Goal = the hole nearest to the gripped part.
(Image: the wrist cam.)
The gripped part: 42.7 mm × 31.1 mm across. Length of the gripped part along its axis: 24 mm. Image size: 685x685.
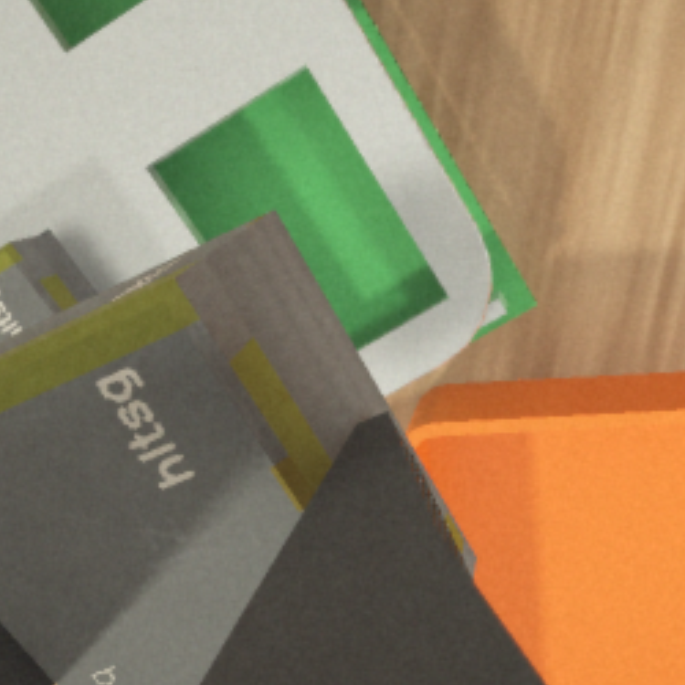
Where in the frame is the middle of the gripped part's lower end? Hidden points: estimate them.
[260, 448]
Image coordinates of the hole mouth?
[301, 234]
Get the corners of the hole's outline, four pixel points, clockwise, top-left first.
[144, 167], [306, 64], [449, 298], [297, 386]
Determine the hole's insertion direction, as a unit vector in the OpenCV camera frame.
[-0.02, -0.31, 0.95]
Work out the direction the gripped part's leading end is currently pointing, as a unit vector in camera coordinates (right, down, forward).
[0.02, -0.42, 0.91]
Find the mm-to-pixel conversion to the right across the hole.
5.9
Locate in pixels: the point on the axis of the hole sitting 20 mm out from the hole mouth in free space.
[266, 250]
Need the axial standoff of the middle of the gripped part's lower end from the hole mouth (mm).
61.5 mm
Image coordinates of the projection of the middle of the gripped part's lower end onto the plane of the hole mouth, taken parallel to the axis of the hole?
[365, 323]
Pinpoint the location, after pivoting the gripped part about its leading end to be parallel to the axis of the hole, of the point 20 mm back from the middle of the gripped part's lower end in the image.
[189, 532]
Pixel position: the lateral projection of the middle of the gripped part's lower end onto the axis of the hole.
[146, 306]
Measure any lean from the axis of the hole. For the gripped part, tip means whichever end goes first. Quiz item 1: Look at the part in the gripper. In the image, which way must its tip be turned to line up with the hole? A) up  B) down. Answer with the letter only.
B
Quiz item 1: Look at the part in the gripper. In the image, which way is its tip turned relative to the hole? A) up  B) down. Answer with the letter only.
A
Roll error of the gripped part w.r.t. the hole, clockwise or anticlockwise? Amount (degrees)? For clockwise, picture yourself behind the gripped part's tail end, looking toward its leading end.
Clockwise, 5°
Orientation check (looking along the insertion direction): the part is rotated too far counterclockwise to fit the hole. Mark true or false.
False
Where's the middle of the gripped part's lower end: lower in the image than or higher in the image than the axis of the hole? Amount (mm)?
Lower, 15.5 mm
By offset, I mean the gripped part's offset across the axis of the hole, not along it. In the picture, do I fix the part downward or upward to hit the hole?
Fix it upward in the picture.
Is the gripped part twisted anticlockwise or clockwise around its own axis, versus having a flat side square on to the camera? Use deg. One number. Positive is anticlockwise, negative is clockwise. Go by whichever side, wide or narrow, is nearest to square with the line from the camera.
-28
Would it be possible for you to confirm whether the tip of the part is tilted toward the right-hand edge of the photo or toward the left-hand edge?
It is tilted toward the right-hand edge.
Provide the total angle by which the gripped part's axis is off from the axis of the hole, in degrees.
7°
